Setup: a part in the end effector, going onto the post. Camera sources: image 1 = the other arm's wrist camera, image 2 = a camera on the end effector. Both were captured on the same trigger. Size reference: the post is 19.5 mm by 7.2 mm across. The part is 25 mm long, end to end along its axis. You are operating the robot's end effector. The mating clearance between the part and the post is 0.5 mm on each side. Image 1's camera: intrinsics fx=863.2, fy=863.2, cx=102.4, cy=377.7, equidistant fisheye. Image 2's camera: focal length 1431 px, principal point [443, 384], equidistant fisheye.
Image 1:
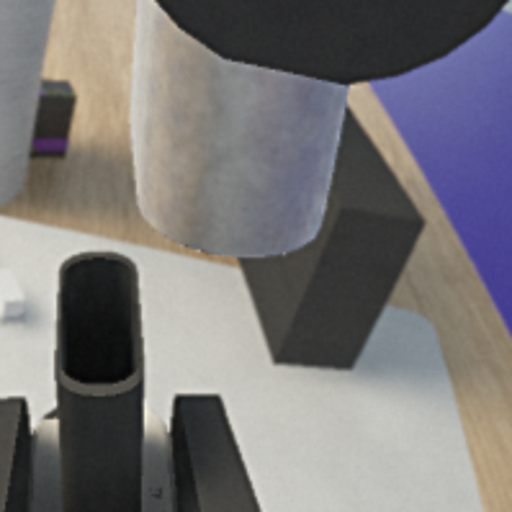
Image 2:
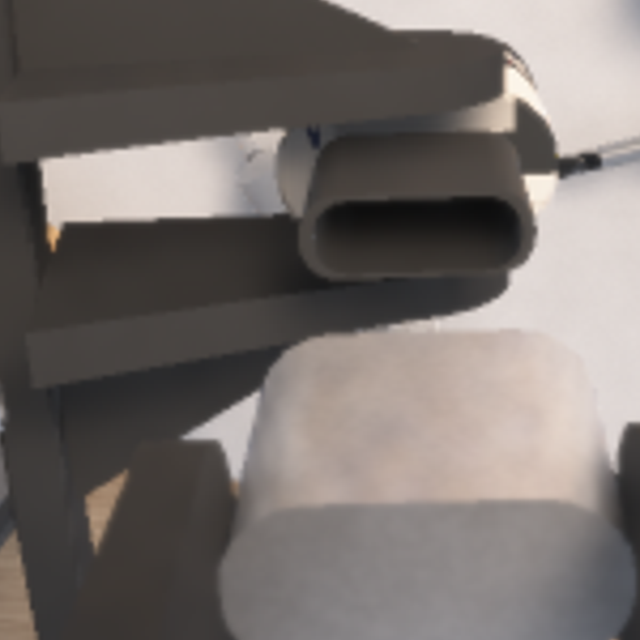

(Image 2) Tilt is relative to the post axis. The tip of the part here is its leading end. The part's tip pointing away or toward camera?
toward
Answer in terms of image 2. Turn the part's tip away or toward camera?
away
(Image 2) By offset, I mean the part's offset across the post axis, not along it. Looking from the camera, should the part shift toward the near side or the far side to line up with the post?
Near side
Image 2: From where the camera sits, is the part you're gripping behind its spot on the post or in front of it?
Behind
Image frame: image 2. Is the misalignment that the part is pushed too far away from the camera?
Yes
